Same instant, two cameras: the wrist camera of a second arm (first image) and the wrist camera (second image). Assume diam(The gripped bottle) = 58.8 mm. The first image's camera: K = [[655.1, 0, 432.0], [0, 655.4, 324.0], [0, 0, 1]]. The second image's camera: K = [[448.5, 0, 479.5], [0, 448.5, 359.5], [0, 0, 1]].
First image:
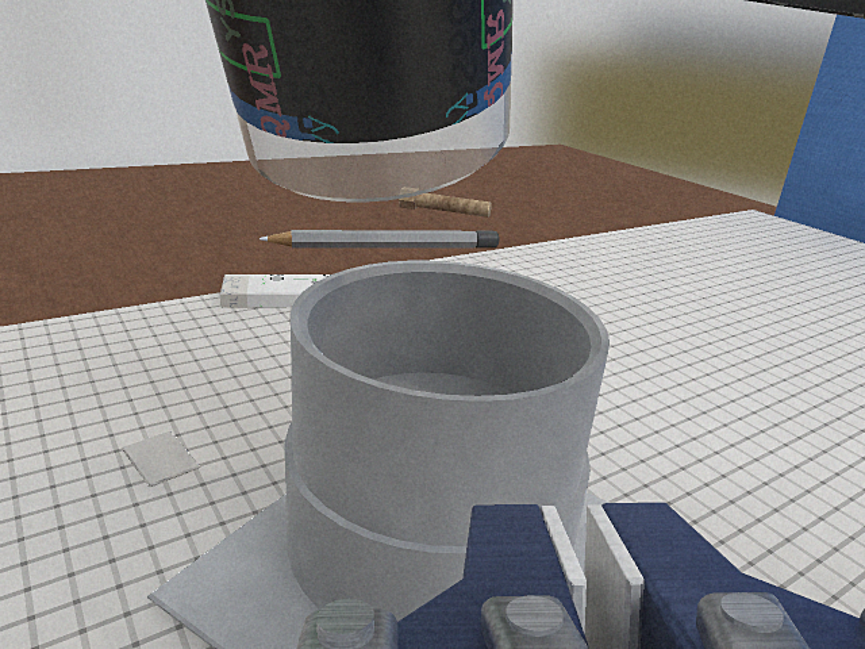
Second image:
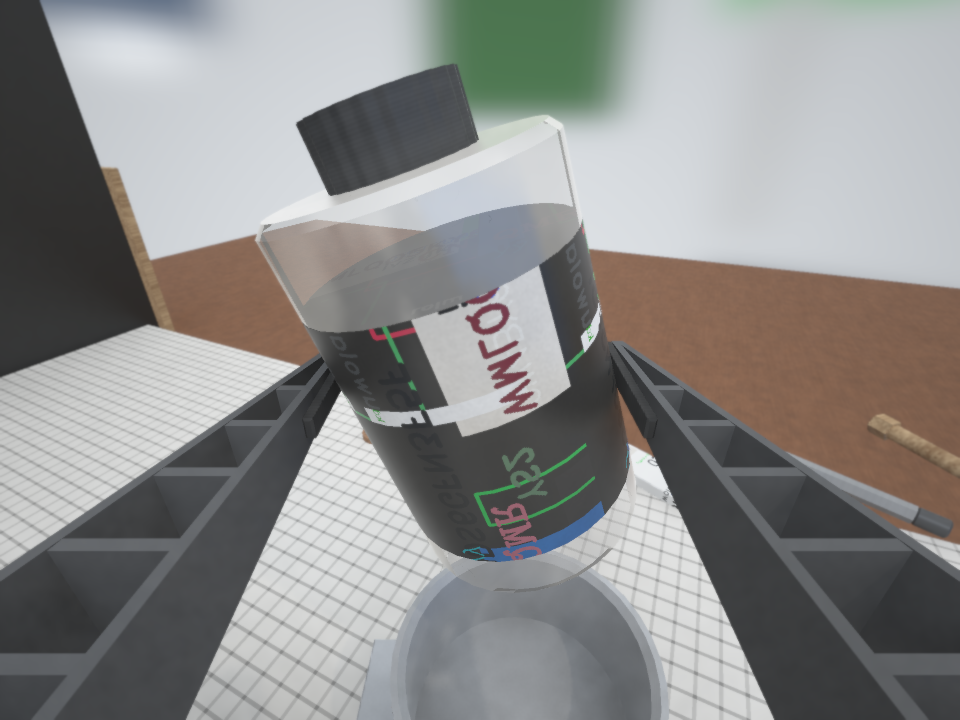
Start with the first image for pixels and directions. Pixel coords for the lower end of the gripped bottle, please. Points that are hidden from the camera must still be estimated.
(379, 137)
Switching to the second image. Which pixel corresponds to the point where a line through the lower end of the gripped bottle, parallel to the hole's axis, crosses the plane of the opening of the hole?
(522, 582)
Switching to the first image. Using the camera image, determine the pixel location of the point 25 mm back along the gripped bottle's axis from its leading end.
(365, 22)
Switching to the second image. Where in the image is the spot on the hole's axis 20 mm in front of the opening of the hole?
(529, 612)
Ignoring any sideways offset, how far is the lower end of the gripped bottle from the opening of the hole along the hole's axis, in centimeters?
3.74 cm
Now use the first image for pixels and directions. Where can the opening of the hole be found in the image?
(450, 315)
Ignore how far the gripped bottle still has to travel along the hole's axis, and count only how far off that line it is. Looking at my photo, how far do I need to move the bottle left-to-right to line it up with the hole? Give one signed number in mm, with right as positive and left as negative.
+19.0 mm
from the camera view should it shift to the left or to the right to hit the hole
to the right
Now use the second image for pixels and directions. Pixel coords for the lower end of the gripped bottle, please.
(527, 495)
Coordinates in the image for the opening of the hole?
(526, 657)
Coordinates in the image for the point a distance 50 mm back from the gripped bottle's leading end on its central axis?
(471, 346)
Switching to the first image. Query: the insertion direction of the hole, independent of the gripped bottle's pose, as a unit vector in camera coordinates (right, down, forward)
[-0.08, 0.90, 0.43]
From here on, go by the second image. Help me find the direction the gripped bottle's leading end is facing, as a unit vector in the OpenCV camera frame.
[0.31, 0.82, 0.48]
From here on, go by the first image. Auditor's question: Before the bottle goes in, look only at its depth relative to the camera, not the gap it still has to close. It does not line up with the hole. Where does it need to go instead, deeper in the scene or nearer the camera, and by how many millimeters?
Nearer the camera, 12.7 mm
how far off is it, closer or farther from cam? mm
farther, 12.7 mm
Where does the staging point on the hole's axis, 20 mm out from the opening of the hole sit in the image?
(458, 234)
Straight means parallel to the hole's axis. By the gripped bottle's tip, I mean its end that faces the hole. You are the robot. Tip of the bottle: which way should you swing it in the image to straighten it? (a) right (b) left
b
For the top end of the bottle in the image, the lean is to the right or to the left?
left
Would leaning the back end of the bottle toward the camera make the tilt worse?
Yes
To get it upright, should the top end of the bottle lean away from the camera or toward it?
away
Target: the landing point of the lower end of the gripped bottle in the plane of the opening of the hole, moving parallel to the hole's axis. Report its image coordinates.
(373, 289)
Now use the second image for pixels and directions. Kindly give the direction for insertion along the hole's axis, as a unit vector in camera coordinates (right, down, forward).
[0.00, 0.88, 0.47]
